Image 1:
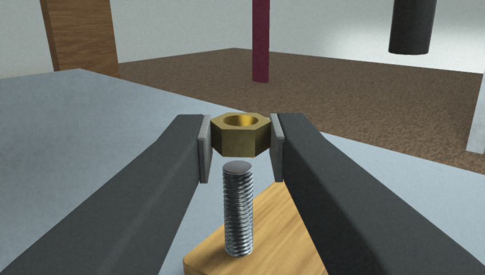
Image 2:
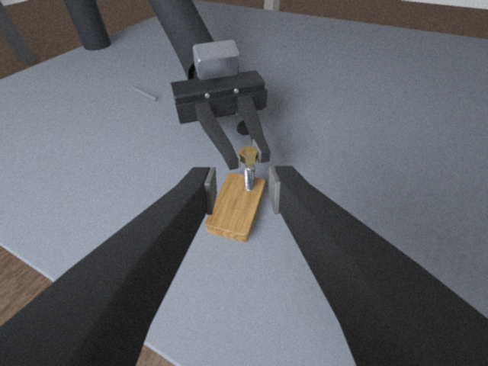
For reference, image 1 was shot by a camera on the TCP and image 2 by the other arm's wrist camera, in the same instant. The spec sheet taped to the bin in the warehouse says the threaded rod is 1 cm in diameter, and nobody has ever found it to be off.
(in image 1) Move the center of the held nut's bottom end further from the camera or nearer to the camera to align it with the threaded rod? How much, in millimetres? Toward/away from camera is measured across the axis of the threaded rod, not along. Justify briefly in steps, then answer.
Image 1: lower end at [240, 147], threaded rod at [237, 166]
Image 2: lower end at [248, 158], threaded rod at [250, 165]
Let g be the gap along the axis, d the offset away from image 1's camera, and s the offset to the right in image 1
s ≈ 1.0 mm
In image 1 it looks 5.8 mm out along the axis: 0.9 g + 0.43 d = 5.8
In image 2 it looks 6.8 mm out along the axis: 0.71 g - 0.66 d - 0.24 s = 6.8
Solving: g = 7.6 mm, d = -2.5 mm
Final answer: 2.5 mm further

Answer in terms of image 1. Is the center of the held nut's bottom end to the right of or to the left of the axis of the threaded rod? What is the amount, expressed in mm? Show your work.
Lower end at [240, 147], threaded rod at [237, 166]
Gap along the axis ≈ 7.6 mm
Pushed straight on, it lands at [240, 169]
Its miss has a component of 3.2 px to the right
Scale that way ≈ 3.18 px/mm
Offset = 3.2 / 3.18 = 1.0 mm
Final answer: 1.0 mm right
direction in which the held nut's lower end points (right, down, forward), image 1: [0.00, 0.94, 0.35]
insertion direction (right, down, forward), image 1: [0.01, 0.93, 0.36]
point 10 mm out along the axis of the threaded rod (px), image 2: [250, 158]
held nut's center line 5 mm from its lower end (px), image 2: [248, 154]
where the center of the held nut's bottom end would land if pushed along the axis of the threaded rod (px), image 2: [248, 164]
